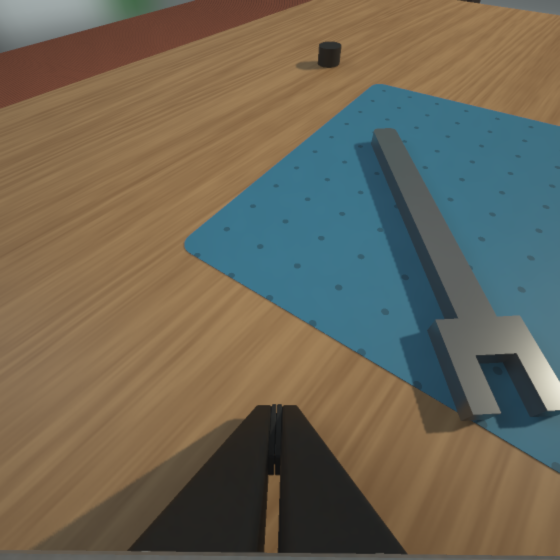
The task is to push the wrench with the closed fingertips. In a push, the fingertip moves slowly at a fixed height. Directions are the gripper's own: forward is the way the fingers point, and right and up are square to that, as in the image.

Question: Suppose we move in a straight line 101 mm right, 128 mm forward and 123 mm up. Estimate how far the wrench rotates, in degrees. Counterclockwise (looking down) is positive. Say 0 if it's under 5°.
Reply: -17

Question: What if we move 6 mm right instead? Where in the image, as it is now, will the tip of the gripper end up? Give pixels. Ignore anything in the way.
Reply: (292, 411)
